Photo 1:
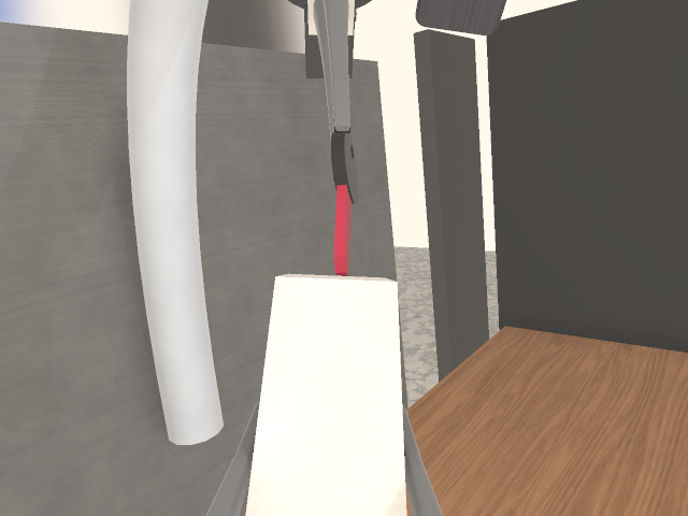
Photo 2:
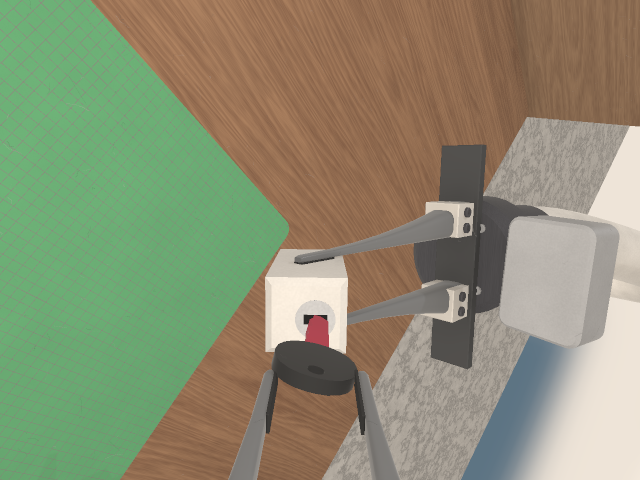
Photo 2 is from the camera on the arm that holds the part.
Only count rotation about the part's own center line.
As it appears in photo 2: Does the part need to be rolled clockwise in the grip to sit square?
No
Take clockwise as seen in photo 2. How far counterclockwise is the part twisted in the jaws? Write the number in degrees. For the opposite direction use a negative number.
-14
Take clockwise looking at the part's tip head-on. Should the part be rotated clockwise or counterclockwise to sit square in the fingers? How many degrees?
Clockwise, 14°
